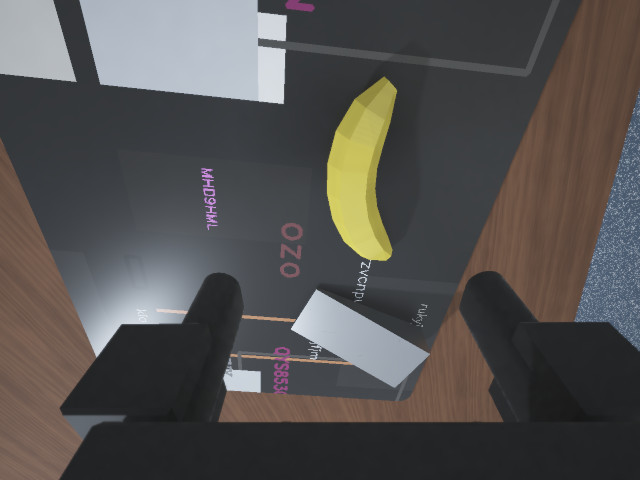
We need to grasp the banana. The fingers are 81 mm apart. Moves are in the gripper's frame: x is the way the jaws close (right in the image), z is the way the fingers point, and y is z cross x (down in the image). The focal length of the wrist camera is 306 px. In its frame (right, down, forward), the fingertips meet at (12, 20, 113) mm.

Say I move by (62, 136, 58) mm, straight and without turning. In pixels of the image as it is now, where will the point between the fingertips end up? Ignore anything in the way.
(419, 379)

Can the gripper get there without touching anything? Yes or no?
Yes

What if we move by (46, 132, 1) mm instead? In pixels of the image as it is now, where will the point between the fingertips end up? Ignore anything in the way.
(420, 461)

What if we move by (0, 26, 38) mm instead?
(343, 283)

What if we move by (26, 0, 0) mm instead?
(421, 294)
